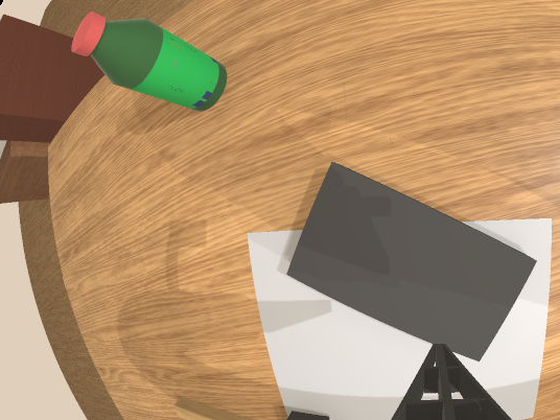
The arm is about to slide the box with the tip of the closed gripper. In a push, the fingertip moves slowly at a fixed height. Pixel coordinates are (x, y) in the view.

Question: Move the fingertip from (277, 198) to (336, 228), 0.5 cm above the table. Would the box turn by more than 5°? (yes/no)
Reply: no
